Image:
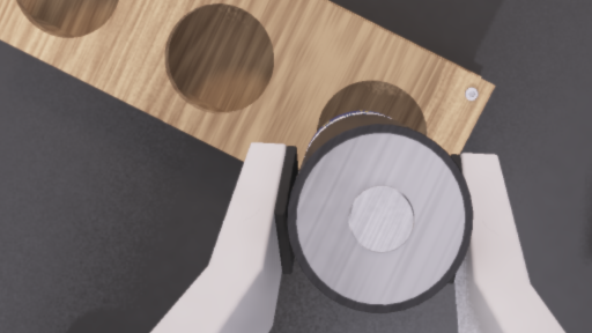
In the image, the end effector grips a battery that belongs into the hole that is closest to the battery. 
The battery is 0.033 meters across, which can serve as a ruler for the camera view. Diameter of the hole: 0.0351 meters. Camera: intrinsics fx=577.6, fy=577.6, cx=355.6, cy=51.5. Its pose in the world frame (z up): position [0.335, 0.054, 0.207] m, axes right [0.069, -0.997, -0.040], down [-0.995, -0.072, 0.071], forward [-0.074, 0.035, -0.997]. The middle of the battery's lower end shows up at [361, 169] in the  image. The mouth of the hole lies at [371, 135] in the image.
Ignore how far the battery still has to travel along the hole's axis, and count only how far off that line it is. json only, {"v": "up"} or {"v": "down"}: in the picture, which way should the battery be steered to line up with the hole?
{"v": "up"}
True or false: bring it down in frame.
False
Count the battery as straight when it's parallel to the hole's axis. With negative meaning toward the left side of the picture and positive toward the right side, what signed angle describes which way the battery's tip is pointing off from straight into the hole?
-5°
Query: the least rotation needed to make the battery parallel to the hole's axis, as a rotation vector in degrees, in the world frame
[-4, -8, 0]
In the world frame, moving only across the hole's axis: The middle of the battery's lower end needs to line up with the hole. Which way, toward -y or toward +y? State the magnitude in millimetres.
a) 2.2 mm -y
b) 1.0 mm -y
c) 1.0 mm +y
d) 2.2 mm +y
a
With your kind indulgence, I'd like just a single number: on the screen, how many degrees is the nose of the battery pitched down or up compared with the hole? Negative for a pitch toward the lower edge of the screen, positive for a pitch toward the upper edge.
-8°
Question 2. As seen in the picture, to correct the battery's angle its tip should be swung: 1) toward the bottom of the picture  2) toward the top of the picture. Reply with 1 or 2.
2
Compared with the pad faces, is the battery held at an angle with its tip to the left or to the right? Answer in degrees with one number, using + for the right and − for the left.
-5
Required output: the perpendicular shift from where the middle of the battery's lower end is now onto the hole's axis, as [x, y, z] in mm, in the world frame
[5.4, -2.2, 0.0]
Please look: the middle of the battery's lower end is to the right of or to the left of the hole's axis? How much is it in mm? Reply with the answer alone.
left, 2.5 mm
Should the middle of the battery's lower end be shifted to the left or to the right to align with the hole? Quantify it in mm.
right, 2.5 mm
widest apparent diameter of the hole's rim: 111 px
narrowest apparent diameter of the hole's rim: 109 px
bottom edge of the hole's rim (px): [371, 189]
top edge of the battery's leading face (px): [361, 110]
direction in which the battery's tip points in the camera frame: [-0.05, 0.06, 1.00]
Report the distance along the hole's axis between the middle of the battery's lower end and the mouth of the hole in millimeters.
Unclear when looking along the axis: roughly 7 to 26 mm. A side view would settle it.
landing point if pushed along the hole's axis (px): [363, 151]
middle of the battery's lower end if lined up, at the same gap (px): [371, 150]
